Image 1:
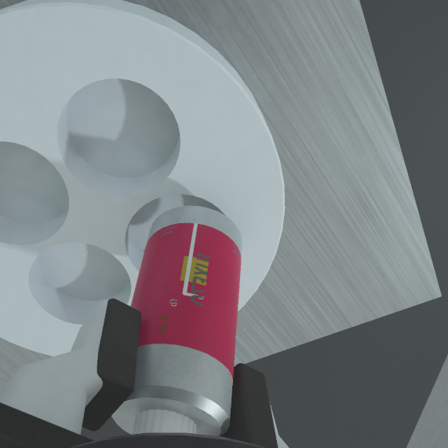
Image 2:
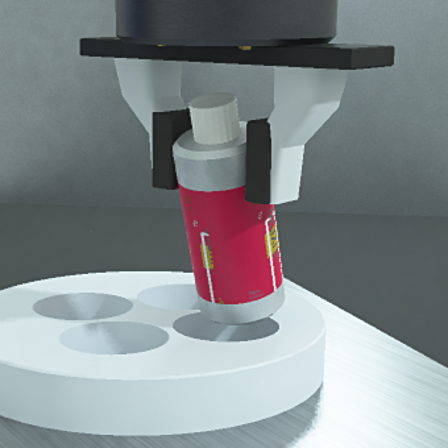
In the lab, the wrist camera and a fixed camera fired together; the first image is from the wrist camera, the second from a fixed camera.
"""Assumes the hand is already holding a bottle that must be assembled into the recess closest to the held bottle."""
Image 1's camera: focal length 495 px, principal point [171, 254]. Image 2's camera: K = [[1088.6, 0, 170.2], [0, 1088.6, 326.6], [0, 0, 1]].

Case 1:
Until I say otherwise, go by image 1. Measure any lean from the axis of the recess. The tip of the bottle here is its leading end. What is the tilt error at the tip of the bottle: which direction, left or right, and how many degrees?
Right, 7.9°
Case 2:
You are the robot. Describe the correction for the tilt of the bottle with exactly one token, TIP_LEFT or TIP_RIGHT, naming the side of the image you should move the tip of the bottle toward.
TIP_LEFT
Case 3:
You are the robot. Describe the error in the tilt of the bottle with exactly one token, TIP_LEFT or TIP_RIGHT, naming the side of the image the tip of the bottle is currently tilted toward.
TIP_RIGHT
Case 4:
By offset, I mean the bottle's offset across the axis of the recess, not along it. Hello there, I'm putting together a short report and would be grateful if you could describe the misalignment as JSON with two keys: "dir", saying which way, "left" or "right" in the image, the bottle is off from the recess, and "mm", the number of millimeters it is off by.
{"dir": "right", "mm": 5.7}
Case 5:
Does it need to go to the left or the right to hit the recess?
left
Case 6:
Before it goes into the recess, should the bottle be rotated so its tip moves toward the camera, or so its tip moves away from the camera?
It should be rotated so its tip moves away from the camera.
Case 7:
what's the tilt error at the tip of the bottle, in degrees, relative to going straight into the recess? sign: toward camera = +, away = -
+13.7°
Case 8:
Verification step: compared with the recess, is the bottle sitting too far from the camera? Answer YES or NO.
NO
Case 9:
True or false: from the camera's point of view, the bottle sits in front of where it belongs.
True
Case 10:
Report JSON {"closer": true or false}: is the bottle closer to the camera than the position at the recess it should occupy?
{"closer": true}
